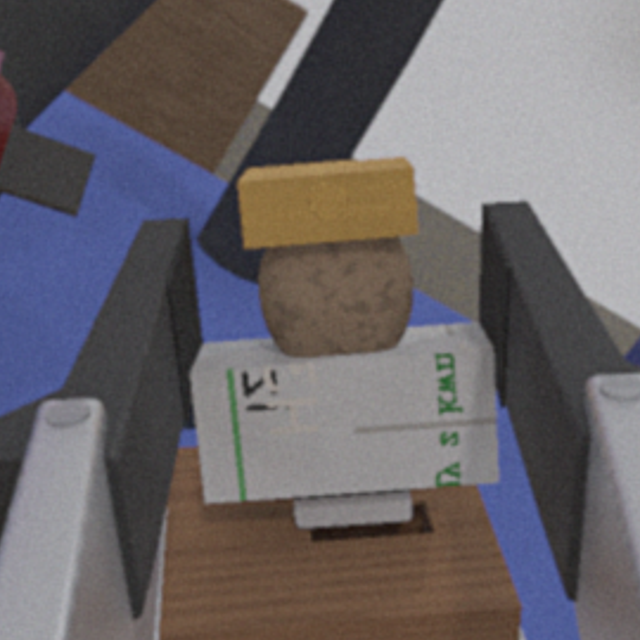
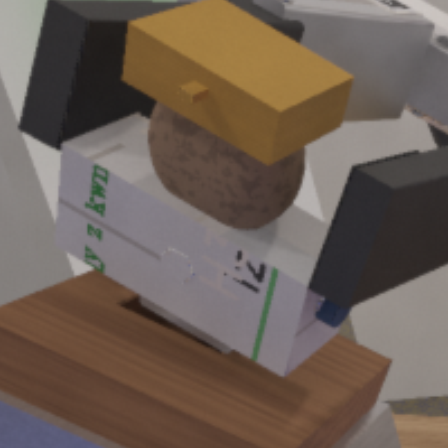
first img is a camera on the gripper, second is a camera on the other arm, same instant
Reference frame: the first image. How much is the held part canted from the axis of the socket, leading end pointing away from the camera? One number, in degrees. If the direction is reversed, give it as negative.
-14
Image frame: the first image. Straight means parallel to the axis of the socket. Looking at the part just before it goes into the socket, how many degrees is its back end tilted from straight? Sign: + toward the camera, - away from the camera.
-14°
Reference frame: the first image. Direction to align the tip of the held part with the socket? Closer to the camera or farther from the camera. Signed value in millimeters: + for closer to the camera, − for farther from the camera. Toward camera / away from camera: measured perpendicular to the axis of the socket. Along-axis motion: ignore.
-0.3
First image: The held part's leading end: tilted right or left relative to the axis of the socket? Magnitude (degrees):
right, 3°
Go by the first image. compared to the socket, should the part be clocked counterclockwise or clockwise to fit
counterclockwise
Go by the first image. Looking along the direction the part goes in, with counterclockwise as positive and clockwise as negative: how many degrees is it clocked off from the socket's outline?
-5°
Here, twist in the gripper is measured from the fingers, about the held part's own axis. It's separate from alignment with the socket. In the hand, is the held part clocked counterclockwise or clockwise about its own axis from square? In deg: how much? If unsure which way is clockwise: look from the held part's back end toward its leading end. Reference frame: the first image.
0°
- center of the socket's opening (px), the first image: (368, 521)
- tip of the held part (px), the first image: (353, 515)
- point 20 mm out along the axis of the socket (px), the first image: (367, 416)
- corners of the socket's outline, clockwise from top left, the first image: (307, 510), (424, 501), (432, 531), (311, 541)
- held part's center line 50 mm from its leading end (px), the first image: (329, 206)
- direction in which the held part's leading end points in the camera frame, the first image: [0.08, 0.97, 0.25]
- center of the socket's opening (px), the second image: (182, 321)
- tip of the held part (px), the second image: (196, 321)
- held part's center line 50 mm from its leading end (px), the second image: (241, 83)
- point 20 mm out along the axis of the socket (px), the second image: (210, 225)
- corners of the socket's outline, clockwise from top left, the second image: (118, 304), (145, 292), (242, 338), (220, 352)
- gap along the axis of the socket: 1.3 mm
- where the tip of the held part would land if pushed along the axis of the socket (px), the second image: (194, 327)
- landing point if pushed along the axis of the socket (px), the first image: (354, 522)
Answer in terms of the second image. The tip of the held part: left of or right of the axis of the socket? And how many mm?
right, 2.2 mm
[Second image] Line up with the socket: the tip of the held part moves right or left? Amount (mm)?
left, 2.2 mm
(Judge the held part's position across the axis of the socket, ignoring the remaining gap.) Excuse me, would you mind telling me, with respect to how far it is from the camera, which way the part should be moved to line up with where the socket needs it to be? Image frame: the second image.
Farther from the camera
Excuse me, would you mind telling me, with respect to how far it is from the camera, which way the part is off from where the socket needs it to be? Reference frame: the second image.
Too near the camera
